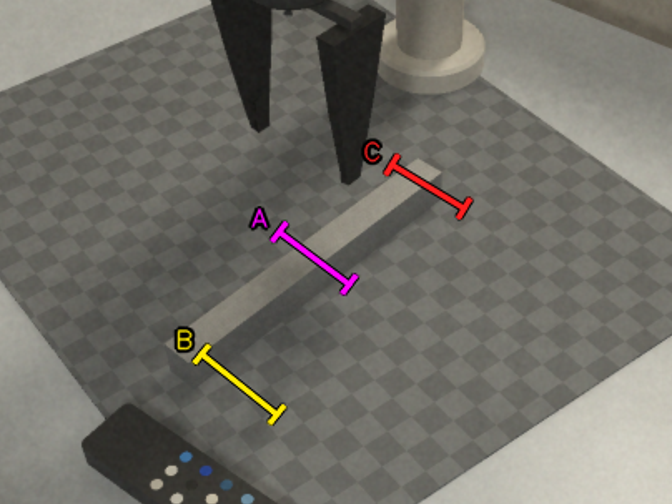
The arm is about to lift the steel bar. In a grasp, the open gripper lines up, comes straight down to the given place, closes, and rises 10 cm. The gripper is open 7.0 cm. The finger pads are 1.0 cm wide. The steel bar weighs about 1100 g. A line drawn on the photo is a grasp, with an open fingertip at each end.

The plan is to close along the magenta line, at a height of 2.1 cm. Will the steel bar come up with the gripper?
Yes.
